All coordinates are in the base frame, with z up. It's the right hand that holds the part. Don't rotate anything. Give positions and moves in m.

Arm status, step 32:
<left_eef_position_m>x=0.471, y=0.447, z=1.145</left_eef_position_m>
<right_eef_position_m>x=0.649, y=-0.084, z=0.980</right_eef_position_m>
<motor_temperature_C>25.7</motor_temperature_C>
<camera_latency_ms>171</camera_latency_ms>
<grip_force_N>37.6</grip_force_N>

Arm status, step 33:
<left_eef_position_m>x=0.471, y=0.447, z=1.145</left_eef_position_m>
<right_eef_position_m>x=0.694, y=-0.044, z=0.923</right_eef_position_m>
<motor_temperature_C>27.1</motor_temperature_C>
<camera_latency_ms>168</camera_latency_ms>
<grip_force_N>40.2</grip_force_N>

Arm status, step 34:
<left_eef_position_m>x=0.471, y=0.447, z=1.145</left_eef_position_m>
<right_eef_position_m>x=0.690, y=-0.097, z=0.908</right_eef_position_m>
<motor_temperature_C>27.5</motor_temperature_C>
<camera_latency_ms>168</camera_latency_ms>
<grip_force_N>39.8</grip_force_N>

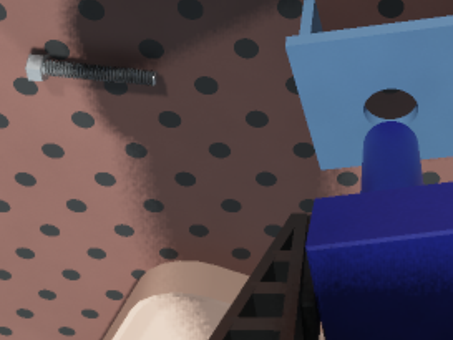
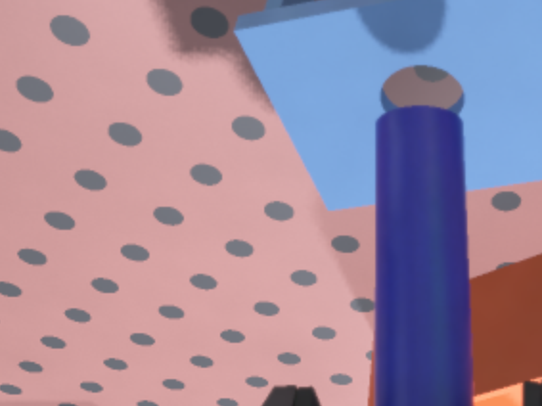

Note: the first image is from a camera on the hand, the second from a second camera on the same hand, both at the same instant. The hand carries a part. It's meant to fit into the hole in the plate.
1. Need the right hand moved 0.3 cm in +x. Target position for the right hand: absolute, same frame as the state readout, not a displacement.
x=0.693, y=-0.097, z=0.908
